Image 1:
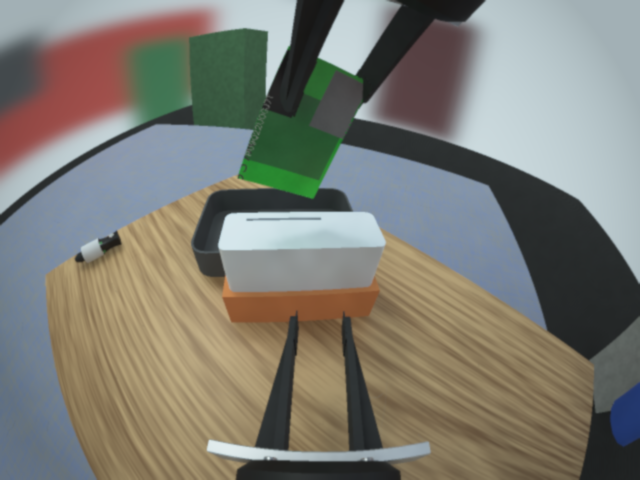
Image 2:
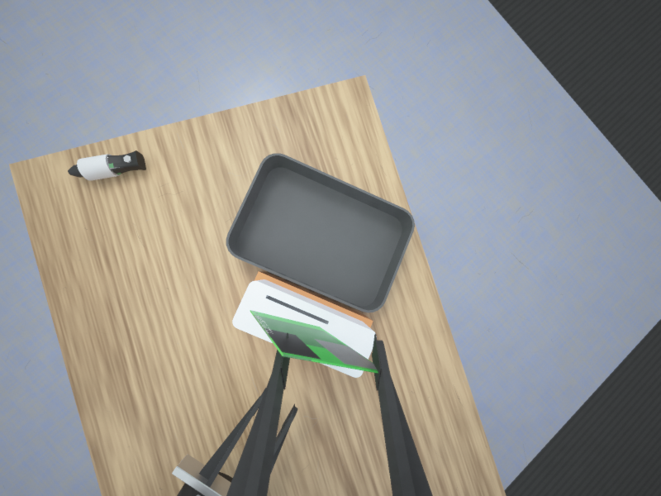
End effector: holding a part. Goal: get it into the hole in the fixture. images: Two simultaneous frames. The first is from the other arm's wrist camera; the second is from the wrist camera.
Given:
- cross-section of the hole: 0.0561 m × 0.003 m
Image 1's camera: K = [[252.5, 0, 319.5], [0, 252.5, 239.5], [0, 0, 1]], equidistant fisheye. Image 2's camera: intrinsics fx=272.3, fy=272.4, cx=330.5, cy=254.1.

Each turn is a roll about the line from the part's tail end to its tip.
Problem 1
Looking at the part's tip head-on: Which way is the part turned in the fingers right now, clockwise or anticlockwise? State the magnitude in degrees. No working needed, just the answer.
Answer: anticlockwise, 18 degrees
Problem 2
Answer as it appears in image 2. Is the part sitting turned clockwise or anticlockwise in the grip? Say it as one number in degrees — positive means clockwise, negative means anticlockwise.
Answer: 18
